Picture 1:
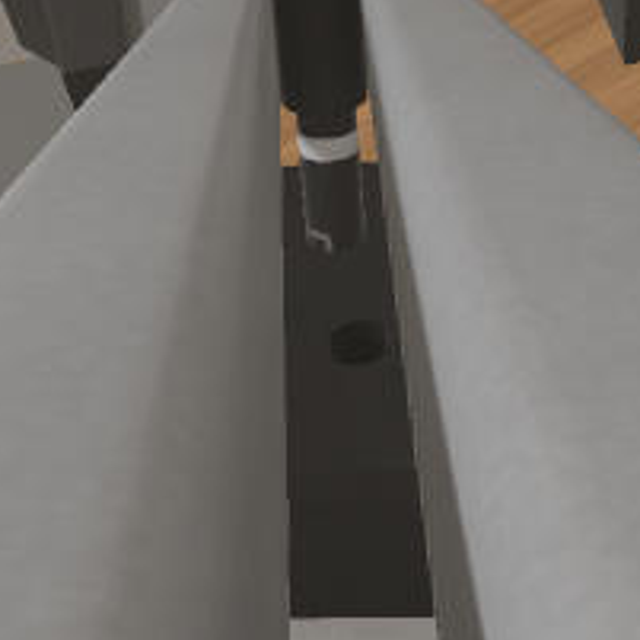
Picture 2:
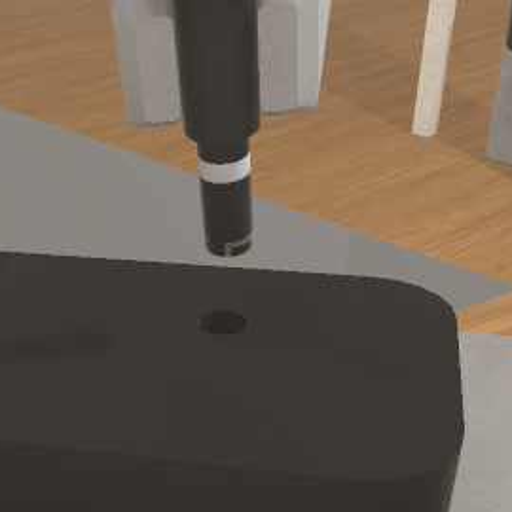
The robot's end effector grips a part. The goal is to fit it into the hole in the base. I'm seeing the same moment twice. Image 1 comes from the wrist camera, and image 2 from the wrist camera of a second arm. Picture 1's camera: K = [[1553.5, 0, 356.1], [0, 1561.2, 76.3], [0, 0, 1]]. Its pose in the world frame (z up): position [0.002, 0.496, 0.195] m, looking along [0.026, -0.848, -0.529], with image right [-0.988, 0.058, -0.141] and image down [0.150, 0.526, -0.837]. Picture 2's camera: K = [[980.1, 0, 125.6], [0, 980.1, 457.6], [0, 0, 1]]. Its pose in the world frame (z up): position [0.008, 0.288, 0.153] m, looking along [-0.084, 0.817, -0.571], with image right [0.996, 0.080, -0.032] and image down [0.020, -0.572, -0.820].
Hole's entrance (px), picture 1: [358, 342]
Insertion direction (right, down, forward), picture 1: [0.14, 0.84, 0.53]
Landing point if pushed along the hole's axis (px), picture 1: [353, 327]
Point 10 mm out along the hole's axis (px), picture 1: [342, 256]
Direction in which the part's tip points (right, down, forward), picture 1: [0.07, 0.93, 0.37]
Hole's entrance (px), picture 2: [223, 322]
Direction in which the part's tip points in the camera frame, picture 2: [0.13, 0.71, 0.70]
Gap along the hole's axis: 10.4 mm
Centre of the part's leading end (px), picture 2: [229, 244]
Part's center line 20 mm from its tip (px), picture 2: [217, 58]
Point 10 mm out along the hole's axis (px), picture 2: [225, 240]
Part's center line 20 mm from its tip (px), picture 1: [318, 24]
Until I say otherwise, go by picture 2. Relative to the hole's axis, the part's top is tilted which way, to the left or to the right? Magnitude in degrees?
Left, 4 degrees
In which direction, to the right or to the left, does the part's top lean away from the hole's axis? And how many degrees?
Left, 4 degrees
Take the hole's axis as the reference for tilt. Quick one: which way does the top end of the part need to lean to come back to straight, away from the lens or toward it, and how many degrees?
Away from the lens, 10°
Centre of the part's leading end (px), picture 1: [336, 238]
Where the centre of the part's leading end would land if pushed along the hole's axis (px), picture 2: [226, 331]
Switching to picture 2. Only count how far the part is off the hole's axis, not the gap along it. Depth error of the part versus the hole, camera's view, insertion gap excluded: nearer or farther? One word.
nearer
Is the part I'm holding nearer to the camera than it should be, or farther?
It's nearer than it should be.
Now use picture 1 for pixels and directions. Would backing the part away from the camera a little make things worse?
Yes
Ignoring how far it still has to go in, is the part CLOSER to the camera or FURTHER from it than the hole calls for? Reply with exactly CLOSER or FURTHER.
FURTHER
